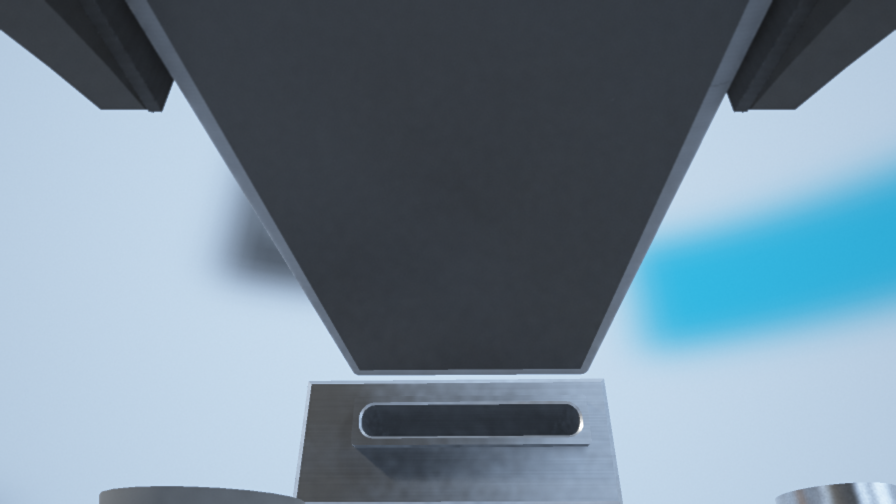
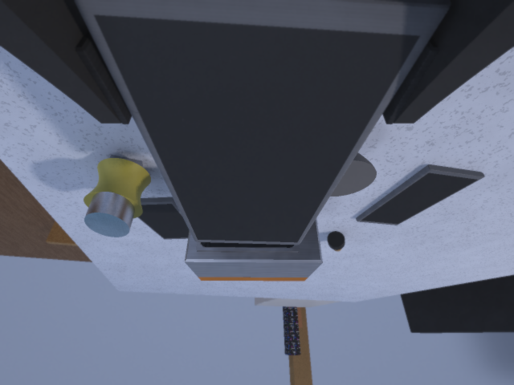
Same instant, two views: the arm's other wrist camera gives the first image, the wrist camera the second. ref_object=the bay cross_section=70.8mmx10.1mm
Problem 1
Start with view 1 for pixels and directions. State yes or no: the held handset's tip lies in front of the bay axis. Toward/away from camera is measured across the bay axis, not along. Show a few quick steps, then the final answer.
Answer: View 1: tip at [469, 363], bay at [470, 419]
View 2: tip at [247, 238], bay at [247, 240]
Let g be the gap along the axis, d the offset away from view 1's camera, and s the offset to the right in view 1
s ≈ -0.8 mm
In view 1 it looks 15.3 mm out along the axis: 0.25 g + 0.97 d + 0.01 s = 15.3
In view 2 it looks 1.3 mm out along the axis: 0.32 g - 0.94 d + 0.09 s = 1.3
Solving: g = 28.8 mm, d = 8.4 mm
Final answer: no
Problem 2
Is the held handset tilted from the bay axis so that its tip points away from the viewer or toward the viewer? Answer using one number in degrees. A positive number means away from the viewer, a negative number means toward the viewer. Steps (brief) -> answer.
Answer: Tip at [469, 363]
50 mm back along its center line: [464, 280]
If it were straight, that would be at [471, 280]
The difference has a component of 0.2 px toward the viewer
At about 4.25 px/mm, that's 0.2 / 4.25 = 0.0 mm
Its back end leans asin(0.0 / 50) = 0° that way
Final answer: 0
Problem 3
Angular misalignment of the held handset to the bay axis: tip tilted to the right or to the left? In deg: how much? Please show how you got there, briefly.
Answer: Tip at [469, 363]
50 mm back along its center line: [464, 280]
If it were straight, that would be at [471, 280]
The difference has a component of 6.9 px to the left
At about 4.82 px/mm, that's 6.9 / 4.82 = 1.4 mm
Its back end leans asin(1.4 / 50) = 2° that way, so its tip points to the right
Final answer: 2° right
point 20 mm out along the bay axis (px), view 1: [470, 401]
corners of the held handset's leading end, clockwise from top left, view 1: [354, 352], [585, 350], [588, 374], [352, 376]
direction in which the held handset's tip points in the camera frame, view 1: [0.05, 0.52, 0.85]
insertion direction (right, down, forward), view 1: [0.03, 0.52, 0.85]
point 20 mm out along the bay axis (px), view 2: [247, 230]
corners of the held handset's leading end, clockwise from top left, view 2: [195, 231], [299, 234], [300, 245], [193, 242]
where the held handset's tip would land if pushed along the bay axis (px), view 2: [248, 251]
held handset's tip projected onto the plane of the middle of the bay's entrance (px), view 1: [468, 393]
